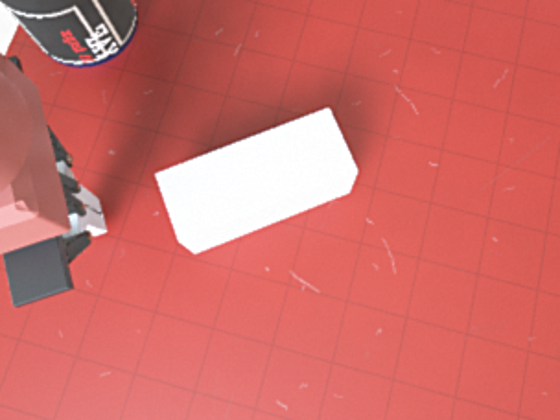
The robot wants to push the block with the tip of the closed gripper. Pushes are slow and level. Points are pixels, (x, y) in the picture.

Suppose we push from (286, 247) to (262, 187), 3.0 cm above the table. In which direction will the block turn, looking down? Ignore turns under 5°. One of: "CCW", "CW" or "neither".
neither

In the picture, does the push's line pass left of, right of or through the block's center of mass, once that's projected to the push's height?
Through it

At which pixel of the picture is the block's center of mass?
(259, 183)

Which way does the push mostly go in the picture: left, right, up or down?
up
